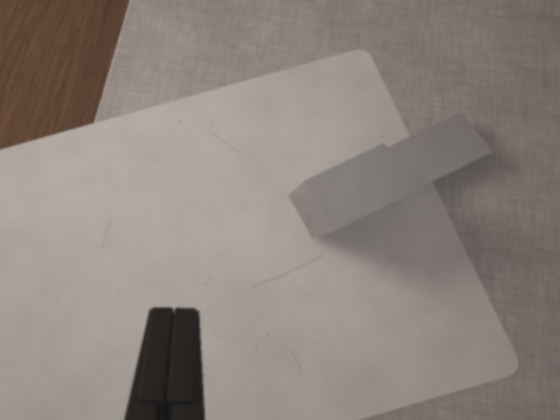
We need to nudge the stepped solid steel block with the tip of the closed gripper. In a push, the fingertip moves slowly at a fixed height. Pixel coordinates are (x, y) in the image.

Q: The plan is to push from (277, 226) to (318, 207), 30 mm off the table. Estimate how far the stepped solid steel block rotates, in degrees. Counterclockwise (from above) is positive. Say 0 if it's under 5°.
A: 0
